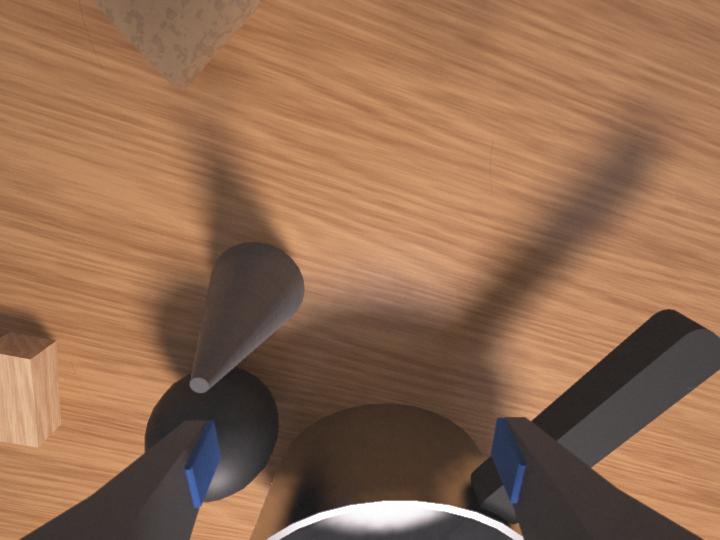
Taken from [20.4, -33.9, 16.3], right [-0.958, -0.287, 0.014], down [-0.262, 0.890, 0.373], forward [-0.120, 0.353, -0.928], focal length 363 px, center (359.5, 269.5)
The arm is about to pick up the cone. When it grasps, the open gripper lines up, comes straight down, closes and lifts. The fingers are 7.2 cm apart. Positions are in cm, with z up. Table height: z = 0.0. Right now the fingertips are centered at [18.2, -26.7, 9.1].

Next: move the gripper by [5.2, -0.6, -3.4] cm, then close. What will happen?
The fingers miss it, and close on air.
